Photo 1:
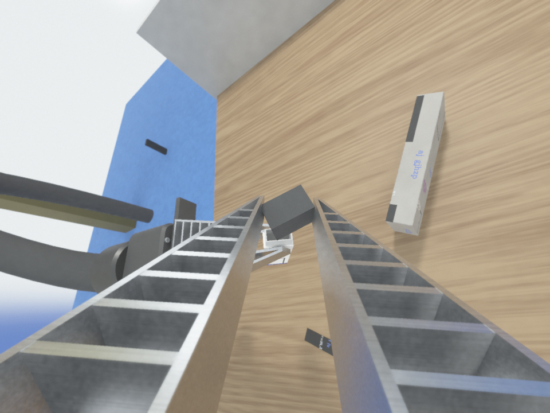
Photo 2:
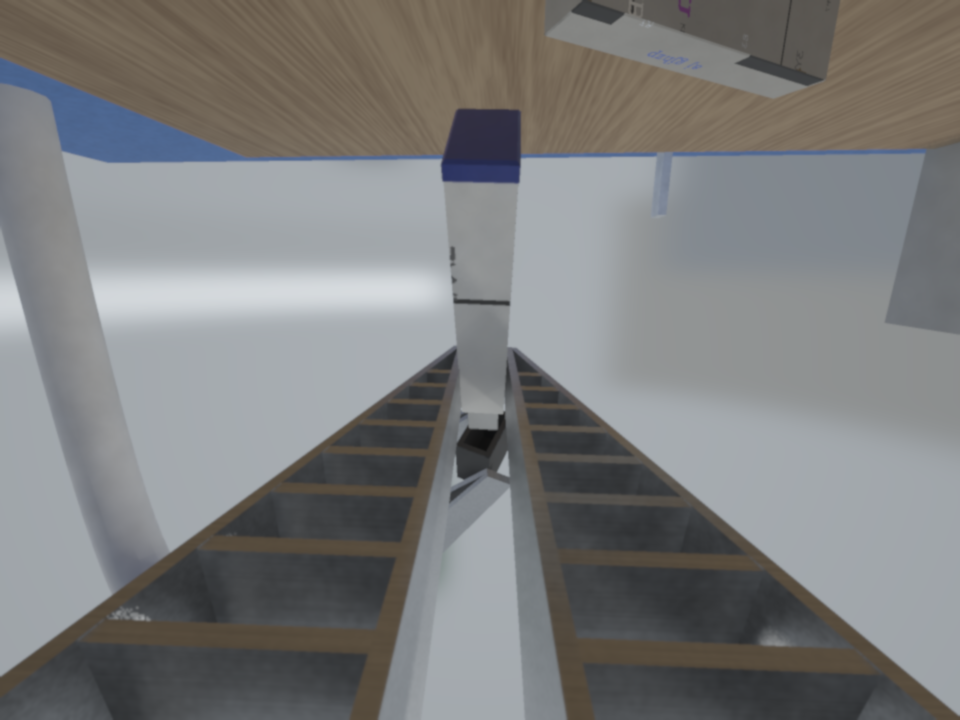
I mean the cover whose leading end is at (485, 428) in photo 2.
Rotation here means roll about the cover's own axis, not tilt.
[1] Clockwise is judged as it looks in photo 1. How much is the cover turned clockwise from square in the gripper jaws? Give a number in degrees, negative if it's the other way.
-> -30
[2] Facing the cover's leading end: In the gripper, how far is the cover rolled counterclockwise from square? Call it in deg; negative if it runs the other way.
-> -30
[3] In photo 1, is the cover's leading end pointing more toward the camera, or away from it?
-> Away
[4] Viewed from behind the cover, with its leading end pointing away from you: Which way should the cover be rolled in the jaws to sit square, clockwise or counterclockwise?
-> Clockwise
